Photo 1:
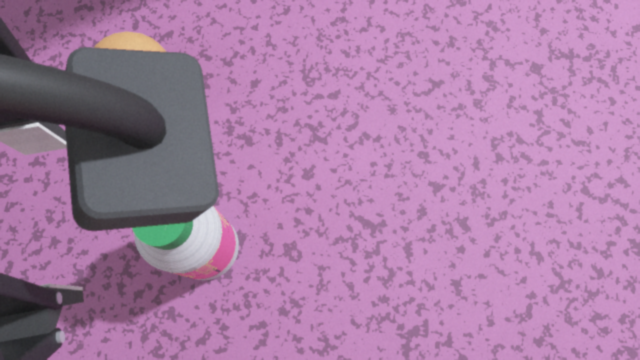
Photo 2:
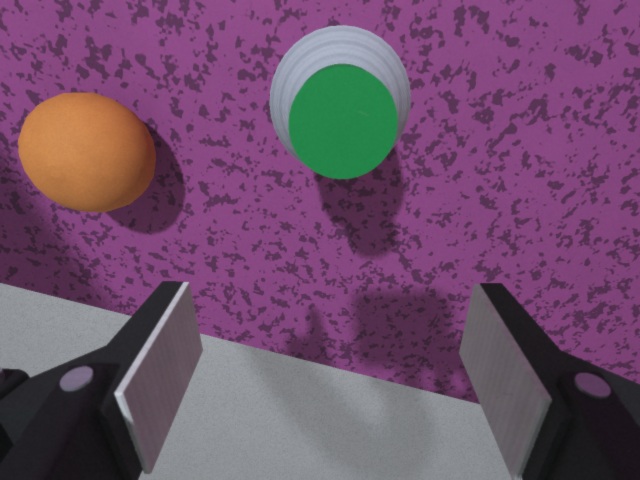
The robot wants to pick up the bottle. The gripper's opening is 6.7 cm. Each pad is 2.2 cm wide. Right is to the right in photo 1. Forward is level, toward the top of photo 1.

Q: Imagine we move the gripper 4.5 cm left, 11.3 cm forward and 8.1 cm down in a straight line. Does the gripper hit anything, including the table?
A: No
